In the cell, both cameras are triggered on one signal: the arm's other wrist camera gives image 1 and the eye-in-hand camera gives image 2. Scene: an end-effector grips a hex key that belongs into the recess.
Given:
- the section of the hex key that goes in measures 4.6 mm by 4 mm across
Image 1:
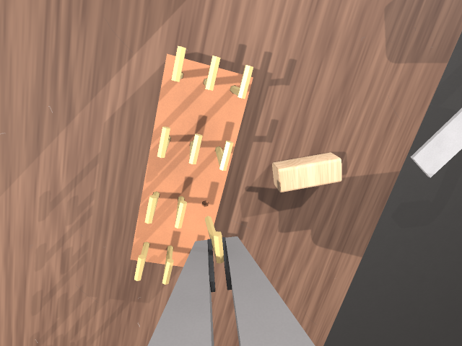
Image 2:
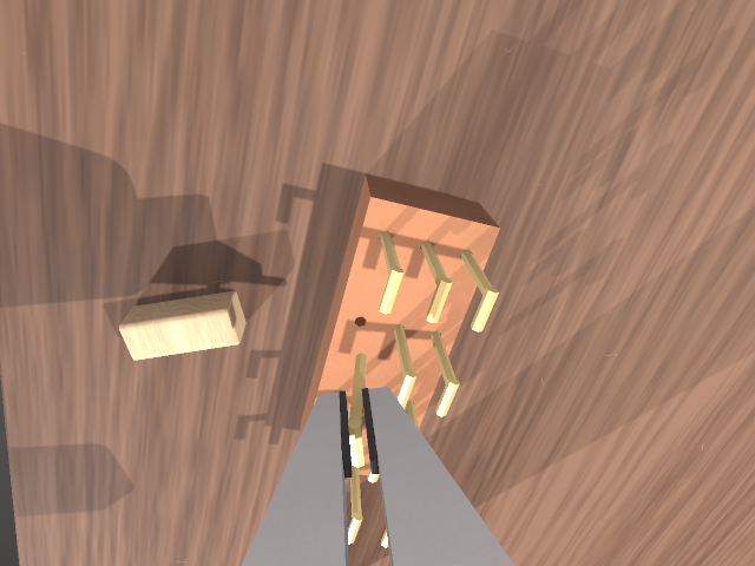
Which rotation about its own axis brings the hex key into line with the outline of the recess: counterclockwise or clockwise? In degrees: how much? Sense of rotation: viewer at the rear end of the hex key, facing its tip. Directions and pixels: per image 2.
Can't tell exactly from this view: probably between 31.0° clockwise and 0.0°. I'd look again from closer, or from another side.

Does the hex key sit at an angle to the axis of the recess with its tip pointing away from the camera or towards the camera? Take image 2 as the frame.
away

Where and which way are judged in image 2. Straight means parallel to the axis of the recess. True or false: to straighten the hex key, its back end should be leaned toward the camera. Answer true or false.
false

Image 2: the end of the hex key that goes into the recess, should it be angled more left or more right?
left
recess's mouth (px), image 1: (205, 203)
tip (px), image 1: (208, 218)
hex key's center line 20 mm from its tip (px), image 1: (213, 235)
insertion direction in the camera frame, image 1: [-0.12, -0.33, 0.94]
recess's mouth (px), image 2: (360, 321)
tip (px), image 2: (361, 357)
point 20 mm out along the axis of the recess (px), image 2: (363, 348)
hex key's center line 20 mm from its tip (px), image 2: (358, 389)
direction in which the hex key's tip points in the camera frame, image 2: [0.02, -0.43, 0.90]
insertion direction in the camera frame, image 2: [-0.08, -0.46, 0.88]
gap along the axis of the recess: 24.6 mm
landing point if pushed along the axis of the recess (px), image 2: (358, 323)
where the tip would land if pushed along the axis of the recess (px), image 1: (206, 202)
